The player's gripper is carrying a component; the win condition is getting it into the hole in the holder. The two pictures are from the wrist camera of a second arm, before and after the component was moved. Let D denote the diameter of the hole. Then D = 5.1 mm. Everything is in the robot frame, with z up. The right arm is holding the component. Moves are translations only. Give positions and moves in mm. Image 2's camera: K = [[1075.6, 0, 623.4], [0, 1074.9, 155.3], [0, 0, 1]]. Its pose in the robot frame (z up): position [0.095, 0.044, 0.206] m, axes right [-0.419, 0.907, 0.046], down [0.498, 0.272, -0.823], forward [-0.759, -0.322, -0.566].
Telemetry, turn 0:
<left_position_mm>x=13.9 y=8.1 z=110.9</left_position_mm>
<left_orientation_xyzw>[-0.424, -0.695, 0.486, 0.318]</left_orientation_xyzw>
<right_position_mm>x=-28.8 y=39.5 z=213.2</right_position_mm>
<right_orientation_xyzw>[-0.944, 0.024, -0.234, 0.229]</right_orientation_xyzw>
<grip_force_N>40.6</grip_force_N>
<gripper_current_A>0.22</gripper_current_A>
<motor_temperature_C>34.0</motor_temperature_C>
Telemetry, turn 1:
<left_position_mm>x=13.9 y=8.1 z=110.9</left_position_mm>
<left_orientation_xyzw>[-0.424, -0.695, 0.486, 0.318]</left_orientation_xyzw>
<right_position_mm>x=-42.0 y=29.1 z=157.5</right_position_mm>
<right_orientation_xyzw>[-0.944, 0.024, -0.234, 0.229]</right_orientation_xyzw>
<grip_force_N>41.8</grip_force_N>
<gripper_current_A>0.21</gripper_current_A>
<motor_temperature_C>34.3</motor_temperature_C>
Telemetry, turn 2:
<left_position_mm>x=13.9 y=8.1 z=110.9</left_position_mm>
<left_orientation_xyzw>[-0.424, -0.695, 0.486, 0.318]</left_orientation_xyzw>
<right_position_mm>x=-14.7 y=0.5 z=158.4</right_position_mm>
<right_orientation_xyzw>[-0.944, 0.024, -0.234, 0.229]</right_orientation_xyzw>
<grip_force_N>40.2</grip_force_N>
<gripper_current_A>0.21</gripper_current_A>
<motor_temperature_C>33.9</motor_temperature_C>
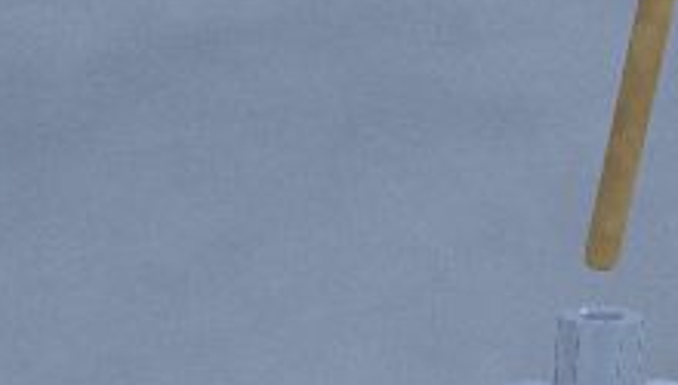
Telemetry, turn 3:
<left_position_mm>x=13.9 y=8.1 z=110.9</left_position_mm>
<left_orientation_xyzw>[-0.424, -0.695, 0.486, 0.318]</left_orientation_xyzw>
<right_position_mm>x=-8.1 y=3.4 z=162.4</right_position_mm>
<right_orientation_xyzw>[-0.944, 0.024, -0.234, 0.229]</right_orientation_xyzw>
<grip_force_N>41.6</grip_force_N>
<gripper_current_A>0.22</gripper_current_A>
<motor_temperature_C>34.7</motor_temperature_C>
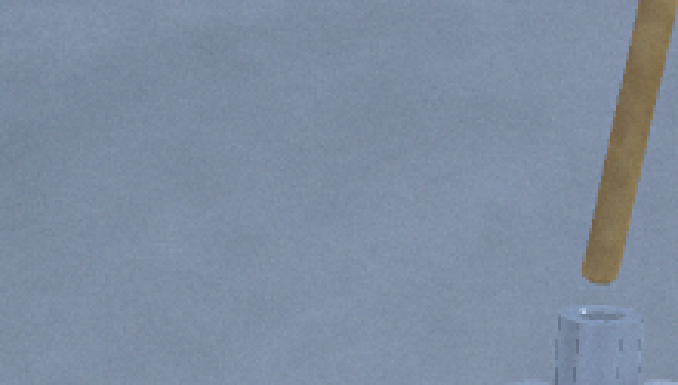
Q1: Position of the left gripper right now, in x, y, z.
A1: x=13.9 y=8.1 z=110.9
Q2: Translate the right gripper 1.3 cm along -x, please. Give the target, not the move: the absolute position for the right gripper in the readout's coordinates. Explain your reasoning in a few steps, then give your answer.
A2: Now at x=-8.1 y=3.4 z=162.4
Move by x=-13.0 y=0.0 z=0.0
x: -8.1 - 13.0 = -21.1
y: 3.4 + 0.0 = 3.4
z: 162.4 + 0.0 = 162.4
Answer: x=-21.1 y=3.4 z=162.4
